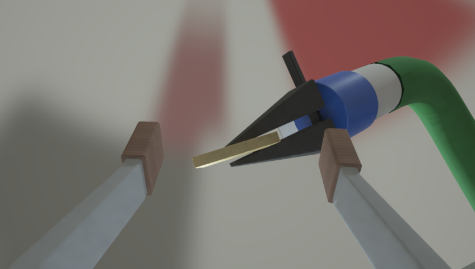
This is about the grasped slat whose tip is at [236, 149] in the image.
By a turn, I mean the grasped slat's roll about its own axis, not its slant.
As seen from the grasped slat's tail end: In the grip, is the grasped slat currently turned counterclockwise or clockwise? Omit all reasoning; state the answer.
Counterclockwise
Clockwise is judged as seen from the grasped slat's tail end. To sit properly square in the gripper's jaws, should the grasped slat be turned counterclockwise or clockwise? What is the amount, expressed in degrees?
Clockwise, 7°
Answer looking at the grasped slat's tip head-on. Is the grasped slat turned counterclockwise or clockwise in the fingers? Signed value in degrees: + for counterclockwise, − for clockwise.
-7
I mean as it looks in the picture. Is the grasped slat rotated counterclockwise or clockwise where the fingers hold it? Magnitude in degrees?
Clockwise, 7°
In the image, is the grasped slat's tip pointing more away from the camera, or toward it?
Toward
